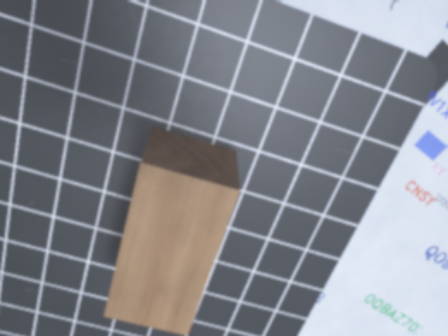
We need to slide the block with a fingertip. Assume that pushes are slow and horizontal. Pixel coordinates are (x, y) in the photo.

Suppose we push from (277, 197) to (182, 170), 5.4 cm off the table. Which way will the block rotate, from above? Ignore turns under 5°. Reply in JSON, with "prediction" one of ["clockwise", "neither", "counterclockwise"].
{"prediction": "counterclockwise"}
